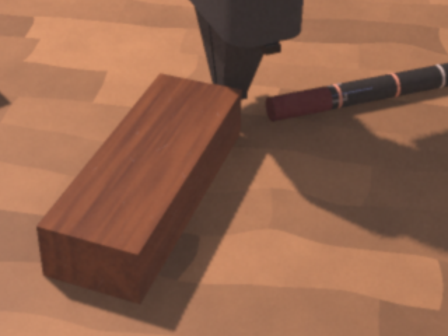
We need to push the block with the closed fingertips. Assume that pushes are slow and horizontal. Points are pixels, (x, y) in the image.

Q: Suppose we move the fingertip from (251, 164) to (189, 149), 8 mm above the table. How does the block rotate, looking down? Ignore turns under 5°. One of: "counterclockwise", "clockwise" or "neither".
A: counterclockwise
